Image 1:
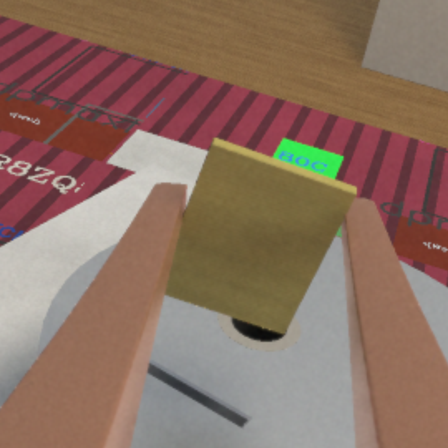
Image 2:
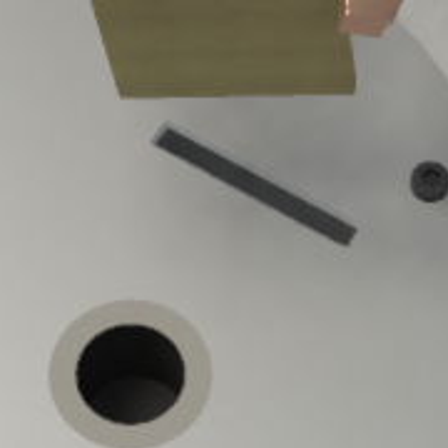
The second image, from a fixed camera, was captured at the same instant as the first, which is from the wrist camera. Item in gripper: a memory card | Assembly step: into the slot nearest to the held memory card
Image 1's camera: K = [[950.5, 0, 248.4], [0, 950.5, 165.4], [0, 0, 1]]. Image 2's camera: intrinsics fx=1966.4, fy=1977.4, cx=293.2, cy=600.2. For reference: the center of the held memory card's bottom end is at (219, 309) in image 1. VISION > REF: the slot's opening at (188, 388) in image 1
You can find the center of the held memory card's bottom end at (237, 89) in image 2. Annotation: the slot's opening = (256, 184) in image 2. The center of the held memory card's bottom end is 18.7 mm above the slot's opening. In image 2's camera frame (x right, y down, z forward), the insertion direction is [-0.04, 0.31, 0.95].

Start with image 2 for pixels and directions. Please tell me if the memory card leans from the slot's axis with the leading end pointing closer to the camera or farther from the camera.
closer
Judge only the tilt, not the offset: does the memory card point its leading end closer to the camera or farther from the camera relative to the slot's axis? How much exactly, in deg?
5° closer
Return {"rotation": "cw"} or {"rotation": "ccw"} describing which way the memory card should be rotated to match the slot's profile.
{"rotation": "cw"}
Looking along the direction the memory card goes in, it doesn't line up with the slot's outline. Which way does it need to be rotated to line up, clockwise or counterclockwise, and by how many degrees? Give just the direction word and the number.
clockwise 27
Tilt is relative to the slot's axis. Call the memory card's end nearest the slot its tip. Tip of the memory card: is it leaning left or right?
Right.
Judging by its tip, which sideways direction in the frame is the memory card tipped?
Right
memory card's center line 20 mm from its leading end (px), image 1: (259, 223)
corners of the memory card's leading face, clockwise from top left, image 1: (155, 284), (284, 327), (284, 335), (153, 292)
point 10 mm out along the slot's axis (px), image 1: (198, 346)
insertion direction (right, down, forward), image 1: [-0.20, 0.86, 0.46]
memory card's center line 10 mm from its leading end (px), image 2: (223, 24)
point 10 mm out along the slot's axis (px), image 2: (258, 136)
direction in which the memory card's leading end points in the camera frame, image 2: [0.11, 0.39, 0.92]
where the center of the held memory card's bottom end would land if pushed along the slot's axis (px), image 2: (236, 183)
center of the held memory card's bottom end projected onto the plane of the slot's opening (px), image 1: (200, 391)
